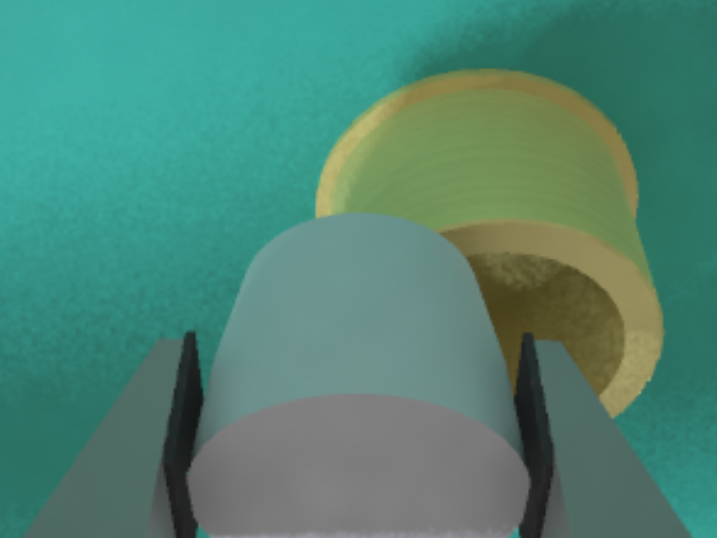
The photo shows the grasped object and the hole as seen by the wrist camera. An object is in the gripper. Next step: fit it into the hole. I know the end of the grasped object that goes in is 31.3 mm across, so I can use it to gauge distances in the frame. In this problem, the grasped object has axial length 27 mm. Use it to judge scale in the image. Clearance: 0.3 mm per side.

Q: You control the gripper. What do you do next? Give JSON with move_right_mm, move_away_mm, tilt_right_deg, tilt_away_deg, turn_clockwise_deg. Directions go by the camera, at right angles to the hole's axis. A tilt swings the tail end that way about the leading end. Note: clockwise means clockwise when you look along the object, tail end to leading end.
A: {"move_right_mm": 15.1, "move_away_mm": 12.6, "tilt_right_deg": 1, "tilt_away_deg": -5, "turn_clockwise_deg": 0}
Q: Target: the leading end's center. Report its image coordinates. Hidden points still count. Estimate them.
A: x=360, y=299
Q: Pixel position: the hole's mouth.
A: x=493, y=353
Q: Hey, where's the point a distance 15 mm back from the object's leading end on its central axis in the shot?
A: x=359, y=404
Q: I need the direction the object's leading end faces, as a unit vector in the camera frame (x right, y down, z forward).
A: [0.01, -0.72, 0.70]
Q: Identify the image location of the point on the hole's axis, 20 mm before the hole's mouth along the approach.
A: x=509, y=483
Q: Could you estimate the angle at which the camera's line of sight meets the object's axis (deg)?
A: 47
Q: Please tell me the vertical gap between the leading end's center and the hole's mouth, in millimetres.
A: 2.7
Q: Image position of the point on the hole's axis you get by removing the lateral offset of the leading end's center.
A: x=494, y=369
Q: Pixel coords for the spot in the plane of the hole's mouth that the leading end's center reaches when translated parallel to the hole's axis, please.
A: x=360, y=283
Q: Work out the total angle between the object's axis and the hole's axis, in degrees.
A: 5
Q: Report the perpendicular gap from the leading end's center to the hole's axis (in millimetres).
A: 19.7
